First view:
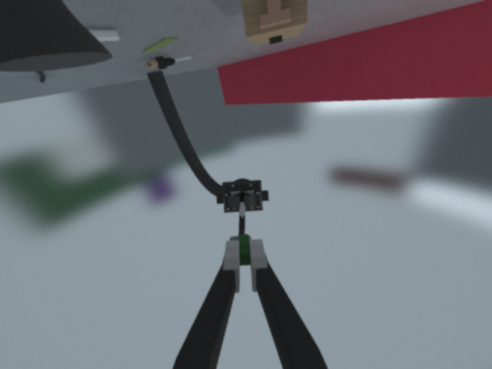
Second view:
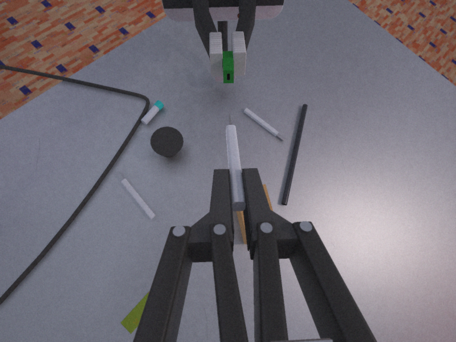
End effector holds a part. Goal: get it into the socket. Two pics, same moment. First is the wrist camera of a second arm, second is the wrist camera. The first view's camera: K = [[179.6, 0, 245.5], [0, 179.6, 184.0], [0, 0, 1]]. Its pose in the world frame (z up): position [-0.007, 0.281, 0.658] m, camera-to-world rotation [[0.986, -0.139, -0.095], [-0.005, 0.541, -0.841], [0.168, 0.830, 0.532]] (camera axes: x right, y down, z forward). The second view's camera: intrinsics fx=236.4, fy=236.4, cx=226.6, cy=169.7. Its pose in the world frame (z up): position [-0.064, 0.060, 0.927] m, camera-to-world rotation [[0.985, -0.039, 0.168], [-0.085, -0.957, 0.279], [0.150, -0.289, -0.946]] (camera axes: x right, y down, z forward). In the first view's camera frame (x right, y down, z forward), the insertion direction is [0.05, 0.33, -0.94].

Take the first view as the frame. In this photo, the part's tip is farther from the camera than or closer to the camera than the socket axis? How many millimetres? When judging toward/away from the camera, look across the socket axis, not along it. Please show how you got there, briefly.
Tip at [242, 215], socket at [243, 240]
Gap along the axis ≈ 38.8 mm
Pushed straight in, it lands at [243, 238]
Its miss has a component of 1.9 px closer to the camera
Scale that way ≈ 0.99 px/mm
Offset = 1.9 / 0.99 = 1.9 mm
Answer: 1.9 mm closer
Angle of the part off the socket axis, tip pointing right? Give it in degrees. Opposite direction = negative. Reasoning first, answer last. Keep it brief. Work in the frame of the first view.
Tip at [242, 215]
50 mm back along its center line: [242, 207]
If it were straight, that would be at [241, 197]
The difference has a component of 0.7 px right
At about 0.75 px/mm, that's 0.7 / 0.75 = 0.9 mm
Its back end leans asin(0.9 / 50) = 1° that way, so its tip points left
Answer: -1
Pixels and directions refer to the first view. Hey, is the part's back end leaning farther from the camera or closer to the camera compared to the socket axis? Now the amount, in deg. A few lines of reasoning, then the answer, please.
Tip at [242, 215]
50 mm back along its center line: [242, 207]
If it were straight, that would be at [241, 197]
The difference has a component of 9.7 px farther from the camera
At about 0.69 px/mm, that's 9.7 / 0.69 = 14.1 mm
Its back end leans asin(14.1 / 50) = 16° that way, so its tip points closer to the camera
Answer: 16° farther
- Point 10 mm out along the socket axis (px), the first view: [243, 233]
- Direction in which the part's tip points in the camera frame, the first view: [0.01, 0.05, -1.00]
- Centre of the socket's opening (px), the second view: [228, 77]
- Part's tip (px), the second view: [229, 117]
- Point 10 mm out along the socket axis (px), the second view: [228, 86]
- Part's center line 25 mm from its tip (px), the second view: [231, 139]
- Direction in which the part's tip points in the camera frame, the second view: [-0.05, -0.69, 0.72]
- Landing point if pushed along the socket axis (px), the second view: [228, 79]
